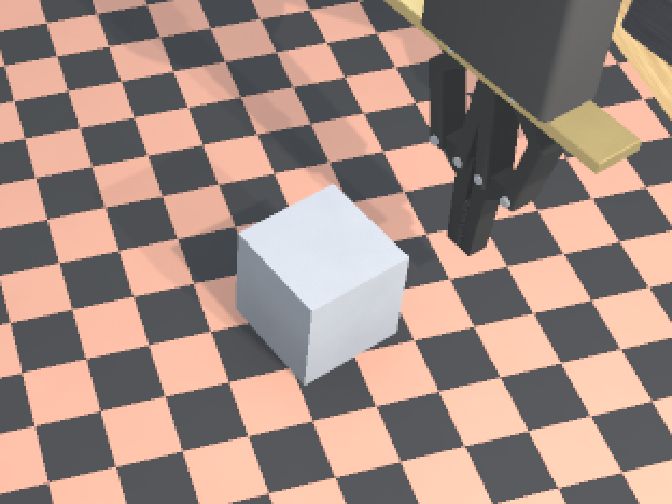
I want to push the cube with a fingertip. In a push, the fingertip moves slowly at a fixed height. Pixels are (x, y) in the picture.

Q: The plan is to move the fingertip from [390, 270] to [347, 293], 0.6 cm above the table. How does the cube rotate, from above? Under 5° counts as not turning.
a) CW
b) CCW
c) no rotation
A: c
